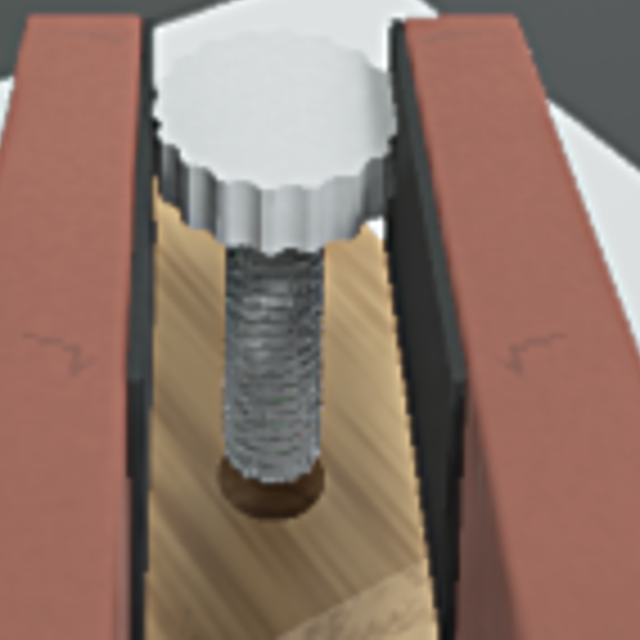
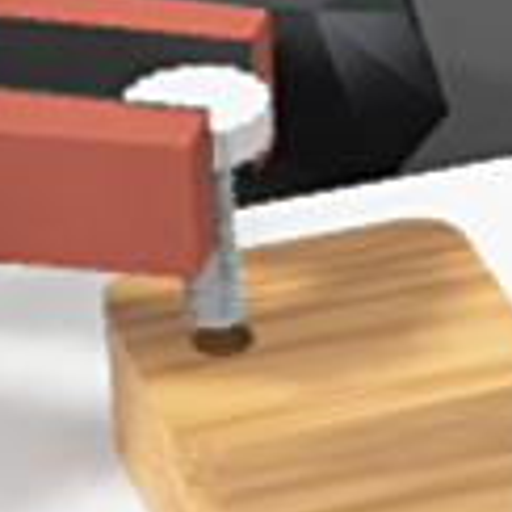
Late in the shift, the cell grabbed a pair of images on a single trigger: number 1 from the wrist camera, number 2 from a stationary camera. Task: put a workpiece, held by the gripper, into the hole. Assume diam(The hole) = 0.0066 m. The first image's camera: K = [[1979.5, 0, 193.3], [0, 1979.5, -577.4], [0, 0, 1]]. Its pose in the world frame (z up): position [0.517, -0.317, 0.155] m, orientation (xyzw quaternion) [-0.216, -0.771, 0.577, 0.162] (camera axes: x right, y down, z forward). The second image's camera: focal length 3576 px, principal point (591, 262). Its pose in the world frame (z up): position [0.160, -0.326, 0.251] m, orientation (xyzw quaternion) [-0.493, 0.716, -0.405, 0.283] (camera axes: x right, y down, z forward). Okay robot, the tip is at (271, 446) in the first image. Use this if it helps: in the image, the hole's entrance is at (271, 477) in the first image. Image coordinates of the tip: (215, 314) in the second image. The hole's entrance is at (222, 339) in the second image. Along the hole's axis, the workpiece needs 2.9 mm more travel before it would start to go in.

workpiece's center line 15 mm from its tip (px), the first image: (275, 241)
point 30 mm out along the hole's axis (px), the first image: (277, 50)
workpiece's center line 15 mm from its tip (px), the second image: (202, 184)
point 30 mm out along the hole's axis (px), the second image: (204, 77)
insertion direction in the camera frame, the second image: [0.01, 0.86, 0.51]
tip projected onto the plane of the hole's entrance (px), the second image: (217, 338)
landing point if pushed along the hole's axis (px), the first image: (271, 485)

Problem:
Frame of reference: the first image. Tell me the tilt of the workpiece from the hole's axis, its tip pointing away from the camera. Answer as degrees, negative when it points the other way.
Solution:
1

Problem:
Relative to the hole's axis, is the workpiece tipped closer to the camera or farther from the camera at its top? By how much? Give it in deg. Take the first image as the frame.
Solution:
1° closer

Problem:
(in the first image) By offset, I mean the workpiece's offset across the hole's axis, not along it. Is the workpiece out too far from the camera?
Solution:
No

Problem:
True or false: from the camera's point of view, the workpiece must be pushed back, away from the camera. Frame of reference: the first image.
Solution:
True

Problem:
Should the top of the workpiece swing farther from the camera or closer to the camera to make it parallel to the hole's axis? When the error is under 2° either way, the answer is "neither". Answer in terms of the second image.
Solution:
neither

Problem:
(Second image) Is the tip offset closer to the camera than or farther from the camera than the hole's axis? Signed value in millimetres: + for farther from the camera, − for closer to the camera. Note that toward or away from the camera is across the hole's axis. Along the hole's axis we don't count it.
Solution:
0
